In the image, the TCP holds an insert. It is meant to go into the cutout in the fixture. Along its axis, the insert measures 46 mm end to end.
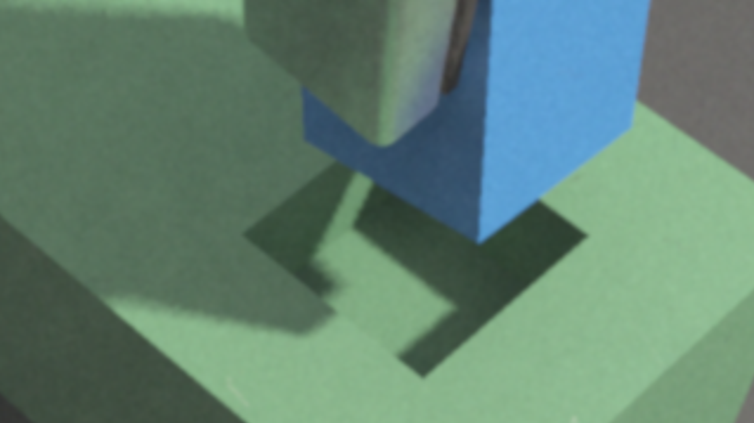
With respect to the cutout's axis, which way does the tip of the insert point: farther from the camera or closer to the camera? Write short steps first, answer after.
If it were straight, the insert would be seen about 43° from end-on
It's seen about 52° from end-on
Its rear end leans 52 - 43 = 9° farther from the camera, so its tip points closer to the camera
Answer: closer
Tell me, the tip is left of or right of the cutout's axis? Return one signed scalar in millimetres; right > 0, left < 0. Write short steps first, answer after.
Tip at [466, 144], cutout at [415, 235]
Gap along the axis ≈ 11.6 mm
Pushed straight in, it lands at [454, 225]
Its miss has a component of 37.1 px right
Scale that way ≈ 9.94 px/mm
Offset = 37.1 / 9.94 = 3.7 mm
Answer: 3.7
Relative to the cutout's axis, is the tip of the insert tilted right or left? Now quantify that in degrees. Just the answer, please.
5 deg right
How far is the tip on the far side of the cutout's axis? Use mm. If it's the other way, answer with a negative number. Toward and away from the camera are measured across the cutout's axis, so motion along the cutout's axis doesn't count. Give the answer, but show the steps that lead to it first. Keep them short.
Tip at [466, 144], cutout at [415, 235]
Gap along the axis ≈ 11.6 mm
Pushed straight in, it lands at [454, 225]
Its miss has a component of 14.1 px farther from the camera
Scale that way ≈ 7.78 px/mm
Offset = 14.1 / 7.78 = 1.8 mm
Answer: 1.8
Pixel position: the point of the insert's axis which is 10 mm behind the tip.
[471, 53]
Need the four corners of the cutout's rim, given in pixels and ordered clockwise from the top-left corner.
[240, 234], [408, 103], [589, 235], [423, 379]
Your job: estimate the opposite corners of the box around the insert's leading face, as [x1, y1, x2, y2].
[322, 57, 611, 241]
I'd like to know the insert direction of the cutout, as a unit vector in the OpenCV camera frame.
[-0.02, 0.45, 0.89]
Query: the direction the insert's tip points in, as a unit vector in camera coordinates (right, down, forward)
[0.04, 0.59, 0.81]
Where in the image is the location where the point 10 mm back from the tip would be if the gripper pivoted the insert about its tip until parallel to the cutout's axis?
[478, 65]
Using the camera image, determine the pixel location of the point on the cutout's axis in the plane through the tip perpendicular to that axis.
[425, 154]
